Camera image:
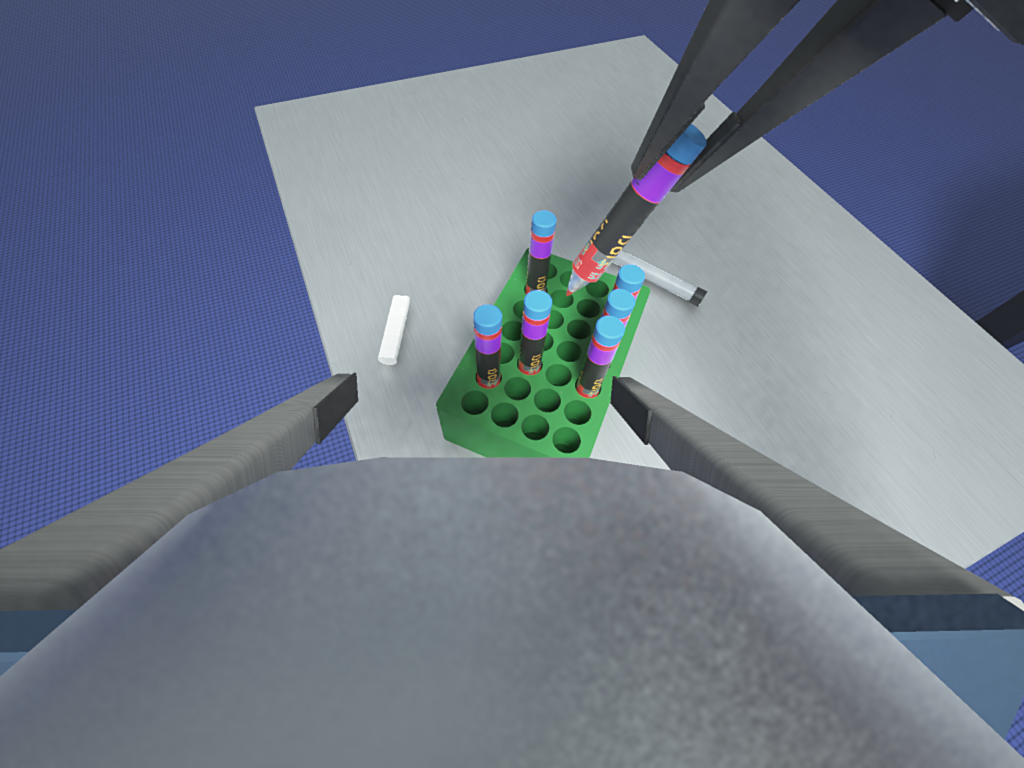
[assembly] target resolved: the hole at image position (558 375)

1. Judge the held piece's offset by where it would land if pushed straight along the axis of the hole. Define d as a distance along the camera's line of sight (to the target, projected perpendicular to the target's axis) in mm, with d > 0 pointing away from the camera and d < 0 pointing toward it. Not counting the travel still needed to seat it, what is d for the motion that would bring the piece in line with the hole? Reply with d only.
-5.3
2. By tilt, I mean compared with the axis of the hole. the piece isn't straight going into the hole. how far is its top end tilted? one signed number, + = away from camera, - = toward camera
+9°
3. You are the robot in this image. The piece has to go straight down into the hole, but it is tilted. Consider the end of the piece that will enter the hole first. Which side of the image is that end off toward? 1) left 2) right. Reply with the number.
1
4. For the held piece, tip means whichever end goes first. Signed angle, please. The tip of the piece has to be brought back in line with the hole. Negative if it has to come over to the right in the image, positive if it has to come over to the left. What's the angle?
-20°
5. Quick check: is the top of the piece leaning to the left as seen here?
No.
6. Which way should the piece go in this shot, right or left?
It should go right.
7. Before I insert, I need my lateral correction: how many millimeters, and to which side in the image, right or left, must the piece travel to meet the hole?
6.5 mm, right
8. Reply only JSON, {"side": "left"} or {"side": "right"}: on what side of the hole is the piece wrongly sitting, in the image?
{"side": "left"}
